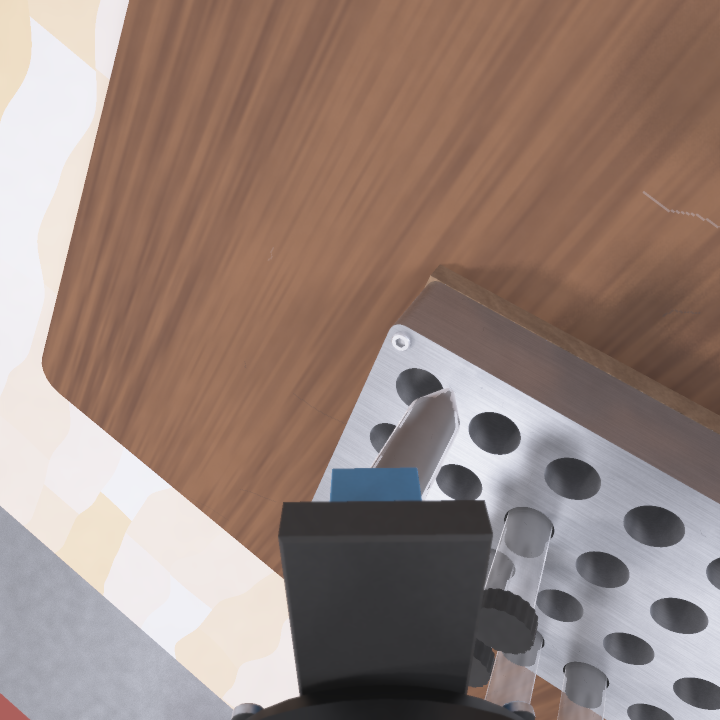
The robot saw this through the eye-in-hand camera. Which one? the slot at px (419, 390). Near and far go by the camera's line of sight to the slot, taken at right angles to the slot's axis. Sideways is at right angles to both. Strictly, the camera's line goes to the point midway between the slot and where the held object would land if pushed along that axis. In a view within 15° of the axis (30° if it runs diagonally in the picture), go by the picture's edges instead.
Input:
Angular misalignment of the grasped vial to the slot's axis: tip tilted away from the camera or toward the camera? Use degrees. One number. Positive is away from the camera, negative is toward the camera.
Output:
0

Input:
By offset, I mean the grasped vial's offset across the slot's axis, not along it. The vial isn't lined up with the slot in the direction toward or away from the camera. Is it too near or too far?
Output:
Too near

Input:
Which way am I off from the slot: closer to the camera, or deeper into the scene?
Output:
Closer to the camera.

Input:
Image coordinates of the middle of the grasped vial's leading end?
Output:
(448, 393)

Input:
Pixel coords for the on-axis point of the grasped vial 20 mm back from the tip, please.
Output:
(427, 430)

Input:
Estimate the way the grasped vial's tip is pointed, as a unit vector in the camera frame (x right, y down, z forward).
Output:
[0.42, -0.49, 0.76]

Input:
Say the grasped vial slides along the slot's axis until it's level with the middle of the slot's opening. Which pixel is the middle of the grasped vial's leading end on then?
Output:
(459, 374)
